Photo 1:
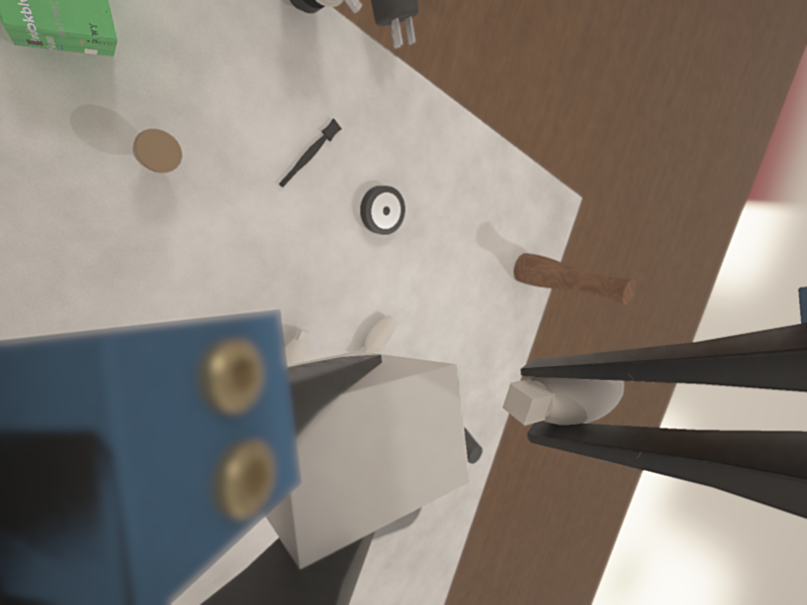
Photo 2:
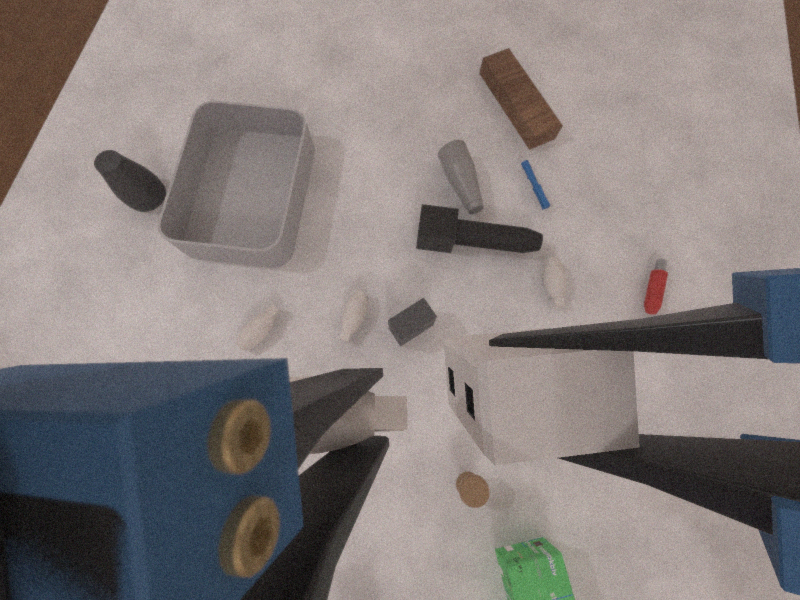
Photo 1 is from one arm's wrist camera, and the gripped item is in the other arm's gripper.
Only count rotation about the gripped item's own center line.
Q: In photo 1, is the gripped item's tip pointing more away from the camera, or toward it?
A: toward
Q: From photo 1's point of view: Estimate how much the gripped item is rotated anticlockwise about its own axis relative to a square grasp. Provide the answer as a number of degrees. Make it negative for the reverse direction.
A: -23.5
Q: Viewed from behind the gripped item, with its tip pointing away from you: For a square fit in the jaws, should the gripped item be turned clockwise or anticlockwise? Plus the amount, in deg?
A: 23.5° clockwise
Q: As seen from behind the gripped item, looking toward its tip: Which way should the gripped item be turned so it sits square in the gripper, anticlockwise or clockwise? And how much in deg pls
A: 23.5° clockwise
